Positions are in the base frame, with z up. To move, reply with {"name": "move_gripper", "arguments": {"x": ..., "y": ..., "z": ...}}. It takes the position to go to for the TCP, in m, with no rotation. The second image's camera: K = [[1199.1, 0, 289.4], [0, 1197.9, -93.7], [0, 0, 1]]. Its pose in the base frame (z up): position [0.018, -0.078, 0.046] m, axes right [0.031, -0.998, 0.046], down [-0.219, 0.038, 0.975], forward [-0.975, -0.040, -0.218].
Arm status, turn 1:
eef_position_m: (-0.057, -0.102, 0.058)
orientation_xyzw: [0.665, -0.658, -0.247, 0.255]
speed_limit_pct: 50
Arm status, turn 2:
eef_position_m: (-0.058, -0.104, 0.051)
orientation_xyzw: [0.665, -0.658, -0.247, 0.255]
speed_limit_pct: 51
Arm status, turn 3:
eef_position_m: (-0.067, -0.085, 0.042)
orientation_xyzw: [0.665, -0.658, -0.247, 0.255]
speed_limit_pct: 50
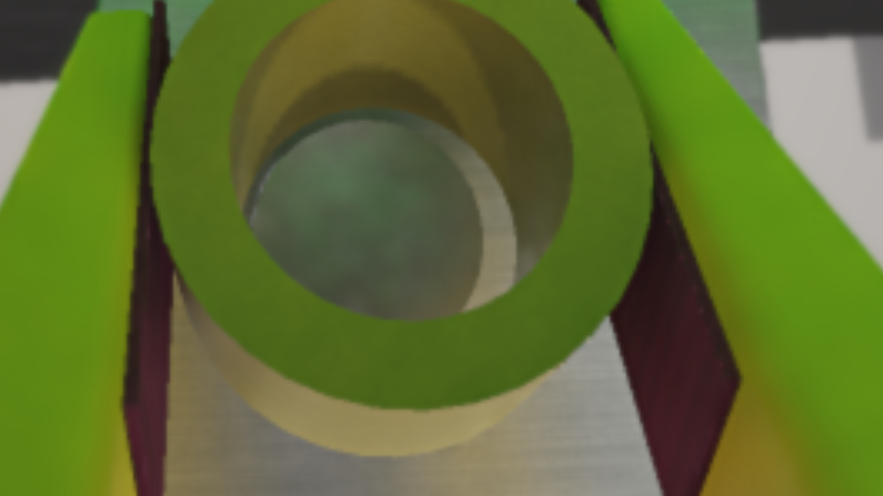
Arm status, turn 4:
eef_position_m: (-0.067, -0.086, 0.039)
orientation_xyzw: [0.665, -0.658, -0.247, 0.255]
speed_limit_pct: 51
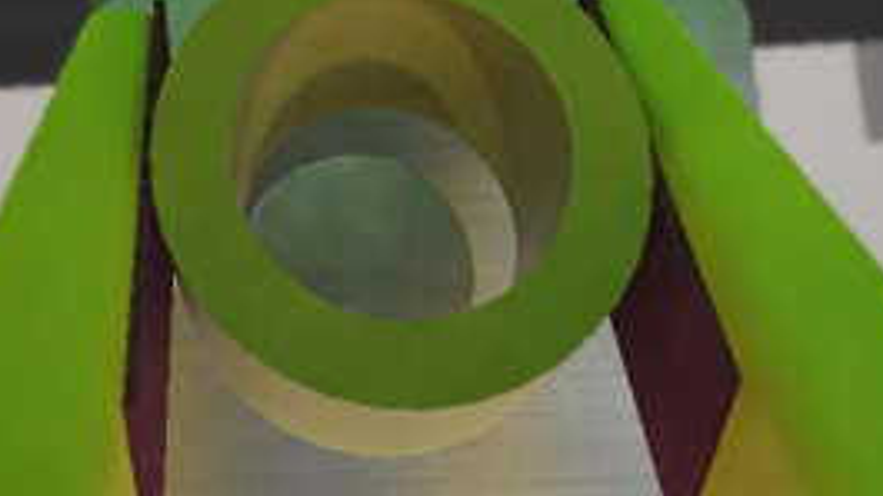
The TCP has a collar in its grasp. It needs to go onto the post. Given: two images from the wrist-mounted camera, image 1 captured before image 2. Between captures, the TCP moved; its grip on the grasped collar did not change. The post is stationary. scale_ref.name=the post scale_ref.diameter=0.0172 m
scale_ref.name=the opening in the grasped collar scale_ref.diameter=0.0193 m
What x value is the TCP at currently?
-0.067 m
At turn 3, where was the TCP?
(-0.067, -0.085, 0.042)
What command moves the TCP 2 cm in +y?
{"name": "move_gripper", "arguments": {"x": -0.067, "y": -0.066, "z": 0.039}}
